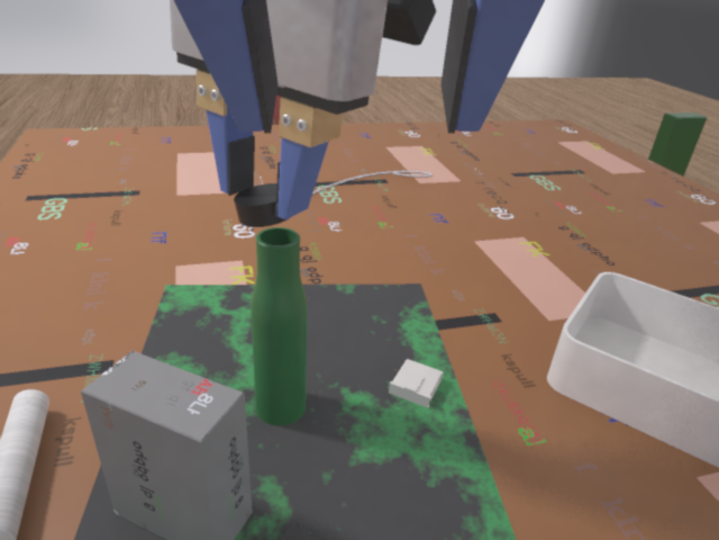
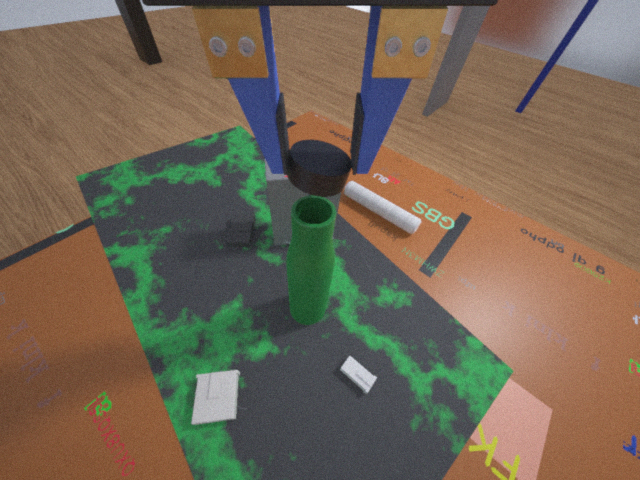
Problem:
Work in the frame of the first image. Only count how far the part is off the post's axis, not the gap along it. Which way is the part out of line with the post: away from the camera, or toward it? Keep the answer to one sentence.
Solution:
It is out of line toward the camera.
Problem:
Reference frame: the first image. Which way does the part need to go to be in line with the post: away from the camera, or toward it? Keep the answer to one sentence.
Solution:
It needs to go away from the camera.
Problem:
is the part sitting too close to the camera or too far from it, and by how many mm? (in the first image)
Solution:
too close to the camera, 5.2 mm
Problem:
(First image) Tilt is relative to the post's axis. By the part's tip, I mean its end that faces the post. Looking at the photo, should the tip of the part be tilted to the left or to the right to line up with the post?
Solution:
To the left.
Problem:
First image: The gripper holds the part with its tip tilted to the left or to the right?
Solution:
The tip is tilted to the right.
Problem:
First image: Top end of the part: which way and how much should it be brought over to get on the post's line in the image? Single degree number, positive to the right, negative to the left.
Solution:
10°
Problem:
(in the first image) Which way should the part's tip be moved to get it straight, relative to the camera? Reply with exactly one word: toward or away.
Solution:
away
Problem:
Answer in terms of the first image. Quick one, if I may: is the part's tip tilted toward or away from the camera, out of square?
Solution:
Toward
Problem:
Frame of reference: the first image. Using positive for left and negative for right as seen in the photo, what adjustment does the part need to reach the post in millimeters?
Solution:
-5.1 mm
